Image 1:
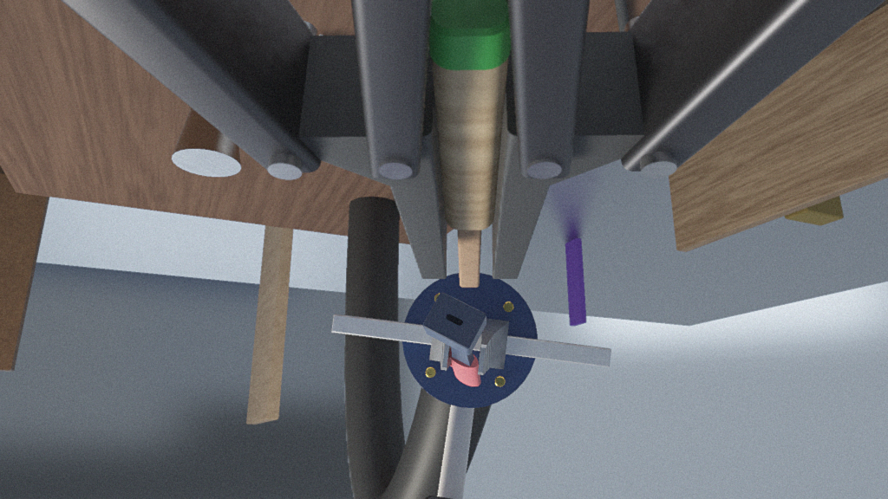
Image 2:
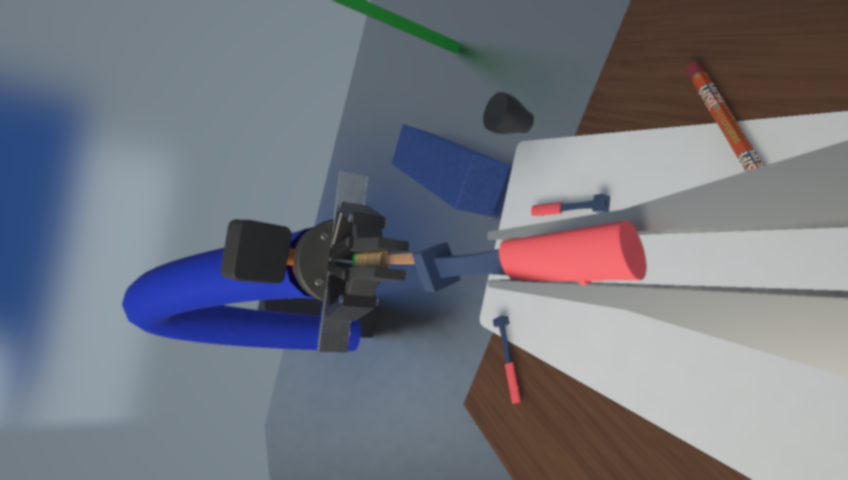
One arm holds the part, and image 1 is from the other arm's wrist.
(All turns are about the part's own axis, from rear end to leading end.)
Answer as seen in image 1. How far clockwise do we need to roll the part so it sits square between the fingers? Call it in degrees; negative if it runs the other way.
-21
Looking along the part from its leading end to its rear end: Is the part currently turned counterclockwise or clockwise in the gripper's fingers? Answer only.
clockwise
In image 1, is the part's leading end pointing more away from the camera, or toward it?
toward
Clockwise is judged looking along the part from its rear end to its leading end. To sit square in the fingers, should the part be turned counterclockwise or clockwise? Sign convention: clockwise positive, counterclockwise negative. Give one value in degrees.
21
